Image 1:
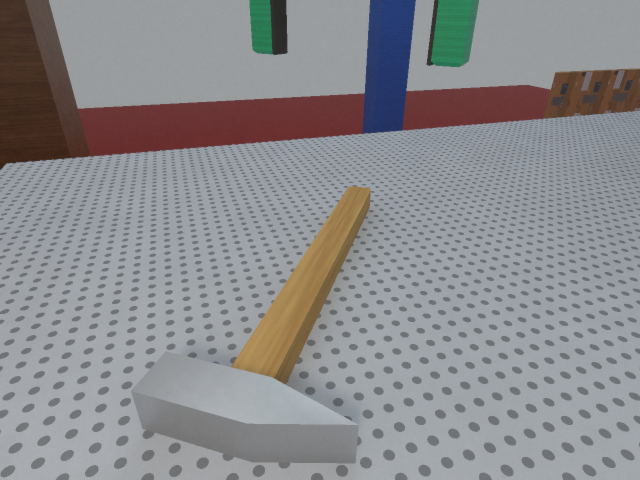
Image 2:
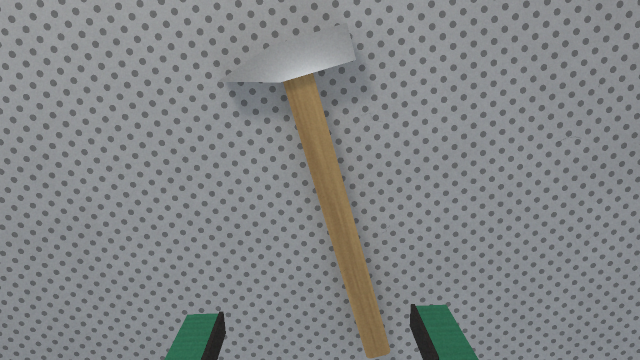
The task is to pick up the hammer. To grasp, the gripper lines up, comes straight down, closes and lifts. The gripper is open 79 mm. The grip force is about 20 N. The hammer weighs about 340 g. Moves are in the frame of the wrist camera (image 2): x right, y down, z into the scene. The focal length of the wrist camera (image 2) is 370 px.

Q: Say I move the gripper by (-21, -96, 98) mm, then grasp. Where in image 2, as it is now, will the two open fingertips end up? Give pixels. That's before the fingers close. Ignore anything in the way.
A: (230, 128) and (345, 125)

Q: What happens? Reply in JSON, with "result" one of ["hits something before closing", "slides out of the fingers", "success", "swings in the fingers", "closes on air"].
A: {"result": "success"}

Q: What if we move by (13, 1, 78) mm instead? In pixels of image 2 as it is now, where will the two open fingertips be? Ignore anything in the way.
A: (276, 275) and (400, 271)

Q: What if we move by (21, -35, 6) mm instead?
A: (276, 238) and (453, 232)

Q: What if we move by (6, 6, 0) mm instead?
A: (239, 336) and (424, 329)
